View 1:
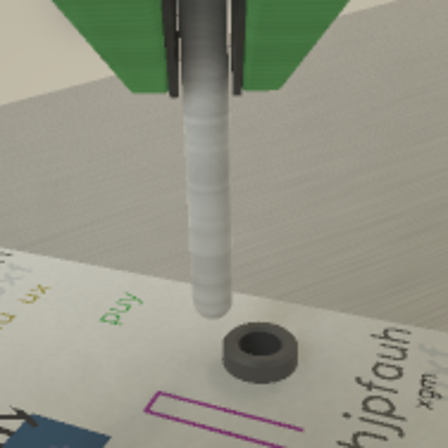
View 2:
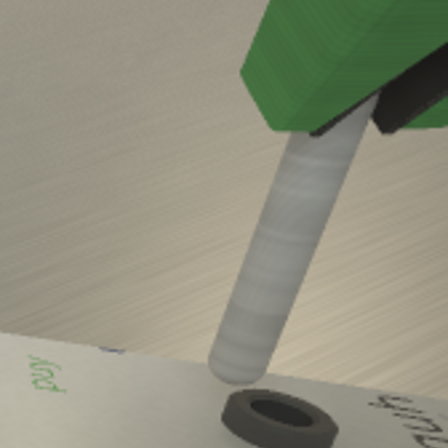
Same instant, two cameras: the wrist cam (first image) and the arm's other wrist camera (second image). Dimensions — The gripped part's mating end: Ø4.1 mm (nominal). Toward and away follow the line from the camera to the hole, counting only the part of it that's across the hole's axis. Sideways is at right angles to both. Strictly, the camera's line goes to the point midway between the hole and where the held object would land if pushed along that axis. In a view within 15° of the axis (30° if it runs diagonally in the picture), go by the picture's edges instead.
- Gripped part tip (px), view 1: (213, 315)
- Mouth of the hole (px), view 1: (260, 340)
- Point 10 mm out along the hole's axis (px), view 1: (261, 254)
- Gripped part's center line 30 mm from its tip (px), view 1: (202, 18)
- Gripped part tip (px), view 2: (229, 381)
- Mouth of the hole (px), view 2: (282, 409)
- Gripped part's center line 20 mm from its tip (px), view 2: (310, 174)
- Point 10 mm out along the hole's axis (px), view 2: (322, 313)
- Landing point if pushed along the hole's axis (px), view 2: (221, 404)
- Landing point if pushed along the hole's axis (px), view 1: (213, 335)
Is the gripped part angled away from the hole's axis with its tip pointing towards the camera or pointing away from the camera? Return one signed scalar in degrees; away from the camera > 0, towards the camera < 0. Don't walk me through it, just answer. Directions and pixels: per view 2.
1.5
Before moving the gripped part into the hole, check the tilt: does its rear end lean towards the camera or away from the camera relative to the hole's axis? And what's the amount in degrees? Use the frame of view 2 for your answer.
Towards, 1.5°
